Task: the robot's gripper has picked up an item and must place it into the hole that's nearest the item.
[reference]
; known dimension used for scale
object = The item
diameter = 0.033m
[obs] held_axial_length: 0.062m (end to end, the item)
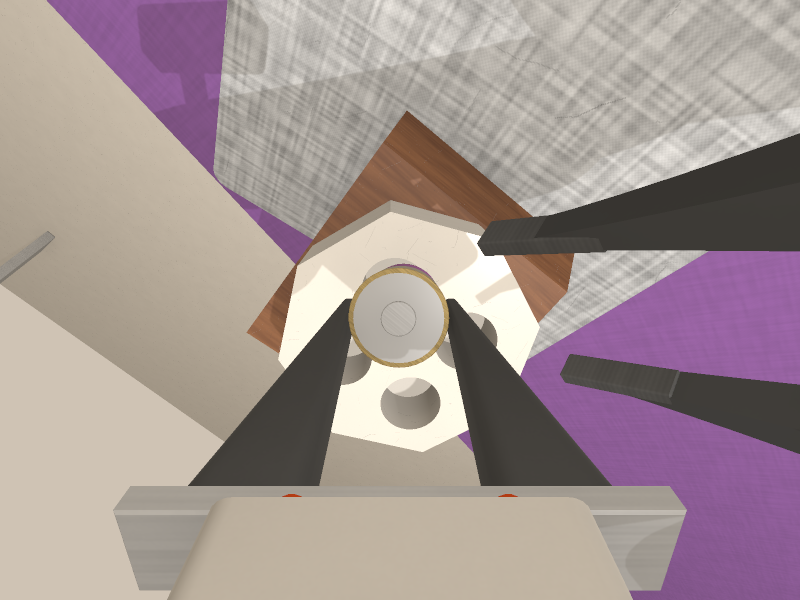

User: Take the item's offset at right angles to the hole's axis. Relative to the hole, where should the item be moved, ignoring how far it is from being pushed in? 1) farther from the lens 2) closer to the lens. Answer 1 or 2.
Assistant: 1

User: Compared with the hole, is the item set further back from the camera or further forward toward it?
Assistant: Further forward

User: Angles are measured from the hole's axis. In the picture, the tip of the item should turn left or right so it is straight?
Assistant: left

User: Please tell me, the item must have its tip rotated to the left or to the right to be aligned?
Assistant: To the left.

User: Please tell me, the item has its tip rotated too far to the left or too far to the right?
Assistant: Too far to the right.

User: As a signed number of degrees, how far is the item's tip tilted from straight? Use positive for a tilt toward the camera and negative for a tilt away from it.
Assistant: -14°

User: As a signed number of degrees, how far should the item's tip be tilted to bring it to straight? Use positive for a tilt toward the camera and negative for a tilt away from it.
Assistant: +14°

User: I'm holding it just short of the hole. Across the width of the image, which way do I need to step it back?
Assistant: To the left.

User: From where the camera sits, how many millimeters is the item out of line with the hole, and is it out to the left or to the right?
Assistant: 4 mm, to the right

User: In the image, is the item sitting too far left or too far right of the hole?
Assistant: Right
